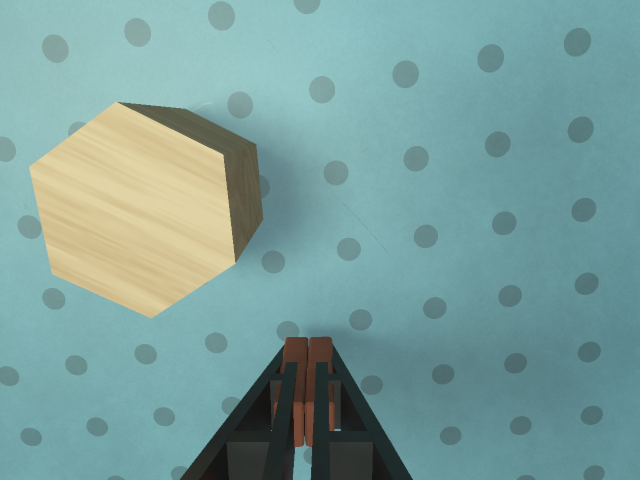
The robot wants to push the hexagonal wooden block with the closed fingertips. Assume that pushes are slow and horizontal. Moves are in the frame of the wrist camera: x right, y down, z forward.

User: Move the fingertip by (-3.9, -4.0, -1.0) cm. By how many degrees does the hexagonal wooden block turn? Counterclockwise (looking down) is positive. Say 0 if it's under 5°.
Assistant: -41
